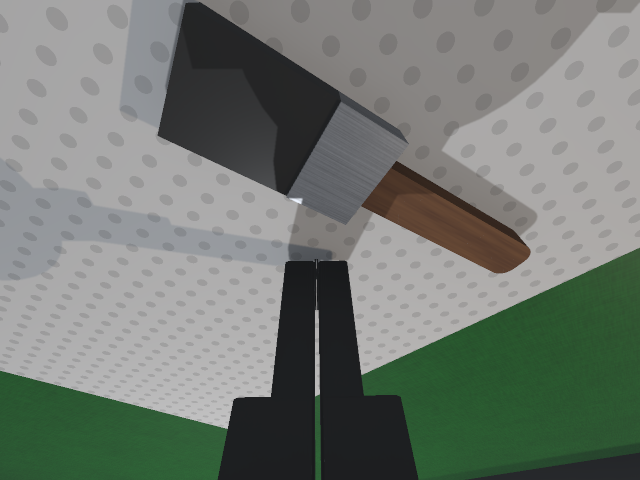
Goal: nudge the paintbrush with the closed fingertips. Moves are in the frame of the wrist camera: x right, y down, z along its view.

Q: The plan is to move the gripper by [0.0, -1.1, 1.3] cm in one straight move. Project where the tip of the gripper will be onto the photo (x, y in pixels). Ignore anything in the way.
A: [316, 244]

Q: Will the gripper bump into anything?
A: Yes.
